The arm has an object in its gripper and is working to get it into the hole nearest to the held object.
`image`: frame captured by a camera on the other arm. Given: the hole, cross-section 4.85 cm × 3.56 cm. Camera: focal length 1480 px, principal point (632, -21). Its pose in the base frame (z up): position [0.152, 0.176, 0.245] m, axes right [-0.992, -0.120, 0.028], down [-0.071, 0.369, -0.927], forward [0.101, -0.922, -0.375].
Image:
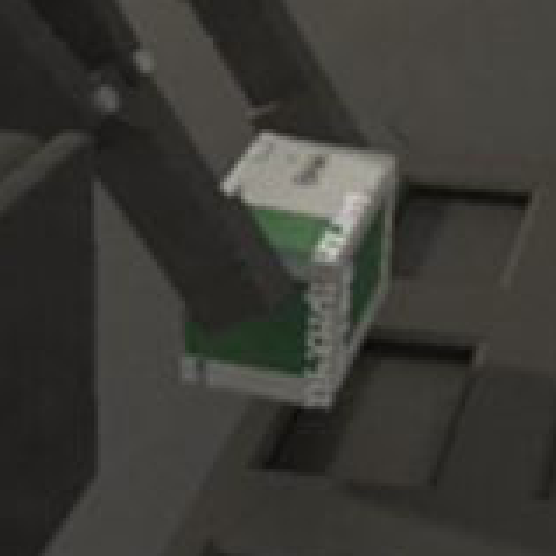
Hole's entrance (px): (376, 397)
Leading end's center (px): (289, 336)
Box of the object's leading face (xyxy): [187, 272, 381, 408]
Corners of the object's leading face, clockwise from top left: (259, 272), (381, 294), (324, 408), (187, 383)
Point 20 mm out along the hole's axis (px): (372, 322)
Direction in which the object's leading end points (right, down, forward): [-0.13, 0.92, 0.38]
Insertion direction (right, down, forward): [-0.03, 0.93, 0.37]
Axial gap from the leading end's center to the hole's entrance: 13.7 mm
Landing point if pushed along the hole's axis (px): (293, 387)
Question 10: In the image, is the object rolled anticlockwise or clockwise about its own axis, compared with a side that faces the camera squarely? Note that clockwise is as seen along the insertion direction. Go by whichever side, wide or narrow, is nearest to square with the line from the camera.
Clockwise
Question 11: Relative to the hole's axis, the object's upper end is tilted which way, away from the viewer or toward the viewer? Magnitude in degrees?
Toward, 2°
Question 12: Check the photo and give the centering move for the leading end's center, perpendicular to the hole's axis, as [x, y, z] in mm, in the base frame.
[-19.1, 0.6, 0.0]
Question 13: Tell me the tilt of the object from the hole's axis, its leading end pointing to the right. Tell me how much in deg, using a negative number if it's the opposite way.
-6
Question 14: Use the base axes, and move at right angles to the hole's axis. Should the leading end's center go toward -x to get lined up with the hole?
Yes
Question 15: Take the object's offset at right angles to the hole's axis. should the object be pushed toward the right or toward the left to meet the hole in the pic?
toward the right
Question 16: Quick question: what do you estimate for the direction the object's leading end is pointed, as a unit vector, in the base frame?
[0.10, 0.01, -0.99]
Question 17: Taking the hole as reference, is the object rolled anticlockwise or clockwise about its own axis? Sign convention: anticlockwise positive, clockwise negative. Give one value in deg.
0
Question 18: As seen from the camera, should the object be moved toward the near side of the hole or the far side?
near
